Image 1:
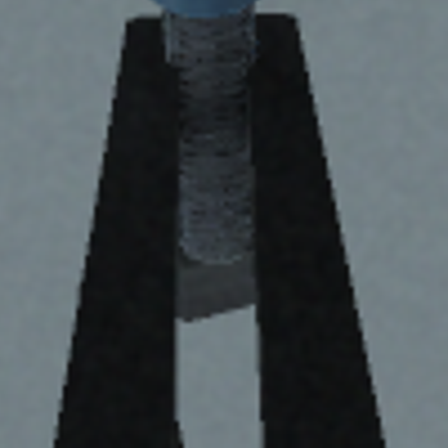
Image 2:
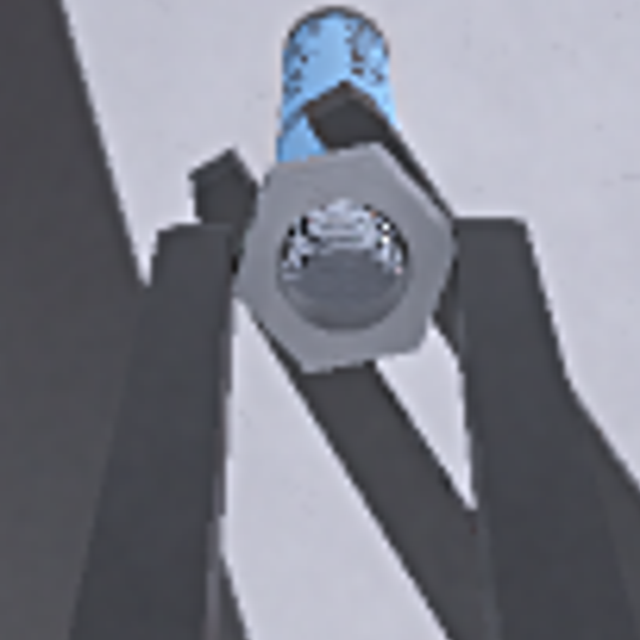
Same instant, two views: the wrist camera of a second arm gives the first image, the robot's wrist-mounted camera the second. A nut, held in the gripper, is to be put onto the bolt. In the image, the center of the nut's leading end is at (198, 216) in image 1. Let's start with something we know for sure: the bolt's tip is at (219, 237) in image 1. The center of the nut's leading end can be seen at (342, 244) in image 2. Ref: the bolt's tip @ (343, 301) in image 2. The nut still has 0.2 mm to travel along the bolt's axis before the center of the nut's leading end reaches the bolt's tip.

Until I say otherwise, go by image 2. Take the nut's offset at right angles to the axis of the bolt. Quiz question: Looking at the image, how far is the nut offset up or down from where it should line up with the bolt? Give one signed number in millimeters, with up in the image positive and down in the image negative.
+3.0 mm
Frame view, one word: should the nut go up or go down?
down
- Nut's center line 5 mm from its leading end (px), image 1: (201, 271)
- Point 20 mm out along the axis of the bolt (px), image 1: (229, 440)
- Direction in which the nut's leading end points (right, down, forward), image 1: [-0.06, -0.89, -0.45]
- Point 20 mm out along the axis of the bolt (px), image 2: (347, 413)
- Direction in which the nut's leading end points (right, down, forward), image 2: [0.01, -0.13, 0.99]
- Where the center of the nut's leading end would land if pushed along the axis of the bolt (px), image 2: (342, 243)
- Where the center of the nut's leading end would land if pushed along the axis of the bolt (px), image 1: (197, 214)
